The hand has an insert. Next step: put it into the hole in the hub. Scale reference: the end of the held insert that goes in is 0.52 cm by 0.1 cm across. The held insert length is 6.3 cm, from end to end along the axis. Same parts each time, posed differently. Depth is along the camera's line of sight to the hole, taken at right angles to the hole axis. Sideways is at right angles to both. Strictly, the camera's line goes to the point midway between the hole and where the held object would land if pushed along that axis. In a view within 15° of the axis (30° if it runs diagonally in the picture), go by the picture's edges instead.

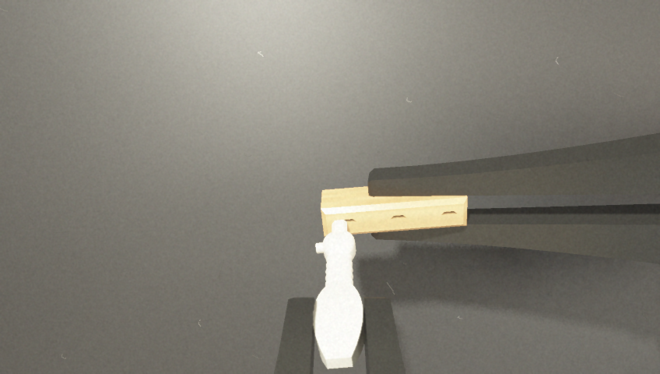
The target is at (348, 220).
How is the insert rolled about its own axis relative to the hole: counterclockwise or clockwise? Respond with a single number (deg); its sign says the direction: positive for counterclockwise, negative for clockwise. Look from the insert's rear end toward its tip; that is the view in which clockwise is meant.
2
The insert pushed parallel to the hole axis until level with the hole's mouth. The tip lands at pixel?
(339, 221)
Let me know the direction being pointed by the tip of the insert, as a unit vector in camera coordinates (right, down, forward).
[0.02, -0.44, 0.90]

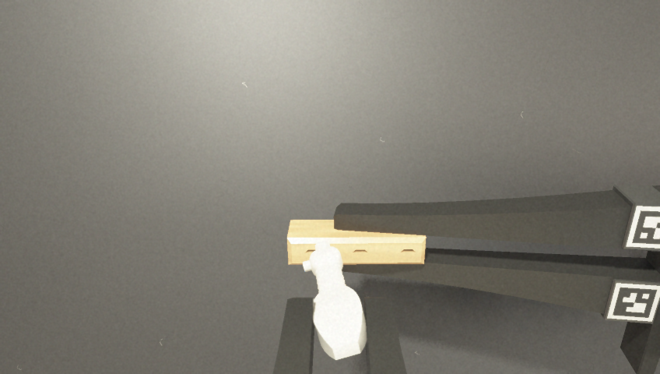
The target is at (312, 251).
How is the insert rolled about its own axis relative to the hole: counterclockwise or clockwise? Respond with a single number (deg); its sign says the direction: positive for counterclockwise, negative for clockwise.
13
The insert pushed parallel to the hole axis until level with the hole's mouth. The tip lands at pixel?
(321, 238)
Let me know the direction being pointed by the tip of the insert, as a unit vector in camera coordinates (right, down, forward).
[-0.11, -0.27, 0.96]

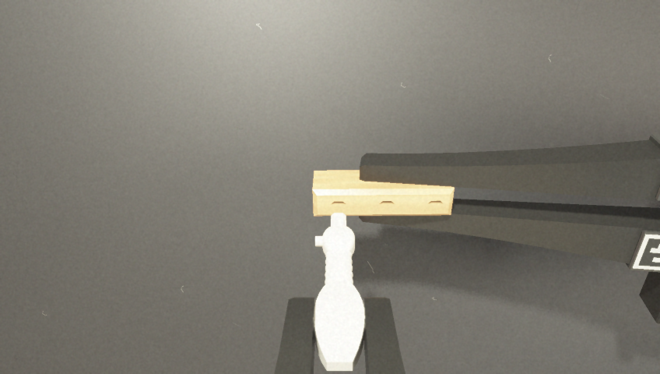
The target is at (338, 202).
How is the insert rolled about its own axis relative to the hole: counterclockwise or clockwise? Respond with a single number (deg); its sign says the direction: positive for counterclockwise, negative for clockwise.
0
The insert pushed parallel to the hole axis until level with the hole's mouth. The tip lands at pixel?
(338, 202)
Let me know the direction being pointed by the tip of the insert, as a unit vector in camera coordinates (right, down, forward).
[0.01, -0.50, 0.87]

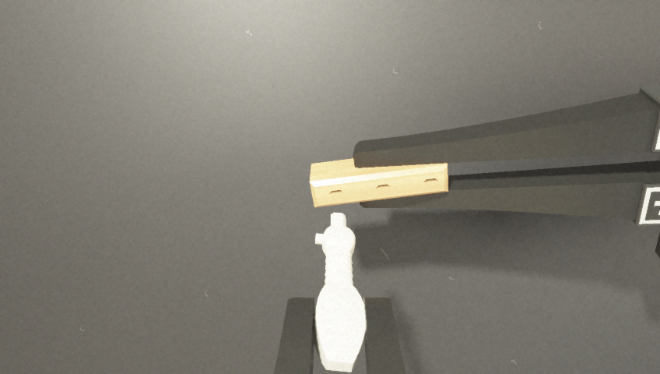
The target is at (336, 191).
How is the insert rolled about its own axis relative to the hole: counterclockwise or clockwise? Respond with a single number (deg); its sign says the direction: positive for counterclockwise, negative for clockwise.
-16
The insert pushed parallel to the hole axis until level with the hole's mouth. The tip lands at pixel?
(338, 193)
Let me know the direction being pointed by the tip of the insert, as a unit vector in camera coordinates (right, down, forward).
[0.01, -0.50, 0.87]

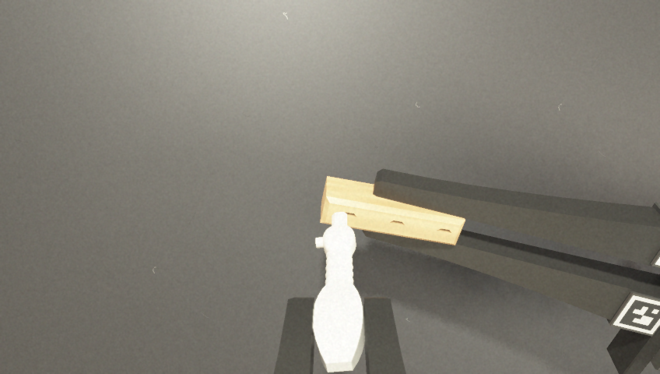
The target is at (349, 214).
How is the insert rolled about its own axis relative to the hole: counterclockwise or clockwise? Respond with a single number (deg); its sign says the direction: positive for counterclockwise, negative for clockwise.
19
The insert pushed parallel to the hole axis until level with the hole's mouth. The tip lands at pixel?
(339, 210)
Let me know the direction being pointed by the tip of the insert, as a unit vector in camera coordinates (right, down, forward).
[0.02, -0.50, 0.86]

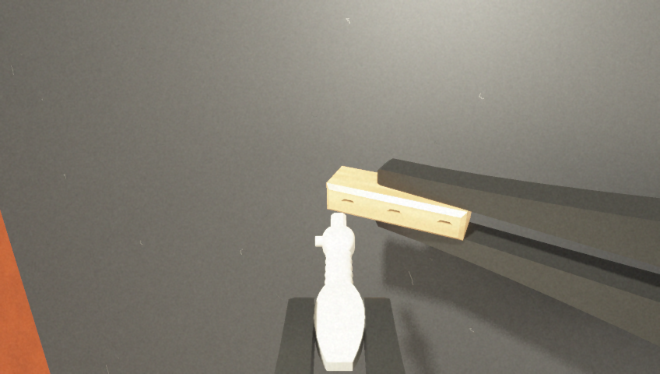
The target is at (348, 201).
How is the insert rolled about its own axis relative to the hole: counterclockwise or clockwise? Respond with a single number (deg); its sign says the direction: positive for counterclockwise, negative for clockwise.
0
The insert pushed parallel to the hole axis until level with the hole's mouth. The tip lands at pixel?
(348, 201)
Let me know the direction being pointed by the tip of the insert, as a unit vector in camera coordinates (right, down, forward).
[0.01, -0.50, 0.87]

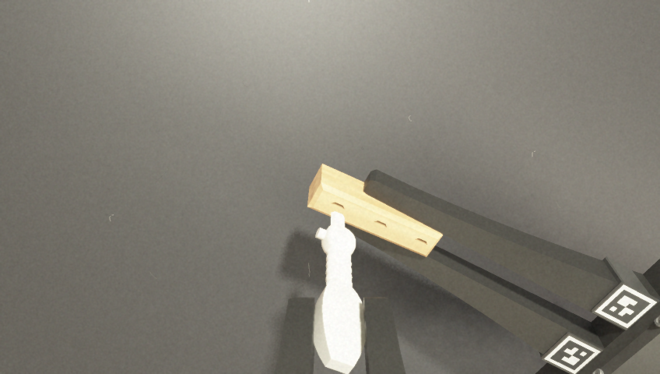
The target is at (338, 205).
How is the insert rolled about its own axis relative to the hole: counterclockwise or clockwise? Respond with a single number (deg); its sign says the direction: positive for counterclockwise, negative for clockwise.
0
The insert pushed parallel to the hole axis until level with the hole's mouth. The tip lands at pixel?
(338, 205)
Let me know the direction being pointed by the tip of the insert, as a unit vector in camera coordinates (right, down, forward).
[0.01, -0.50, 0.87]

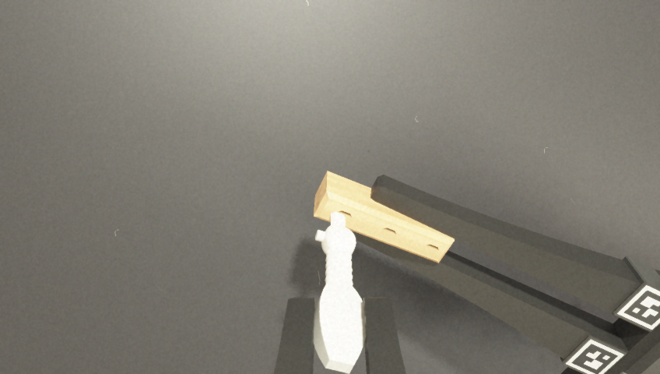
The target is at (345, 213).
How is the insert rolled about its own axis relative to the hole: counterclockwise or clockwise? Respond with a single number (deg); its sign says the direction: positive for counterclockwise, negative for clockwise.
5
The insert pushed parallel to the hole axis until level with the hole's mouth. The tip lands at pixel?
(338, 213)
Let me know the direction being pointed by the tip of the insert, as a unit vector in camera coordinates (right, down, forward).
[0.01, -0.50, 0.87]
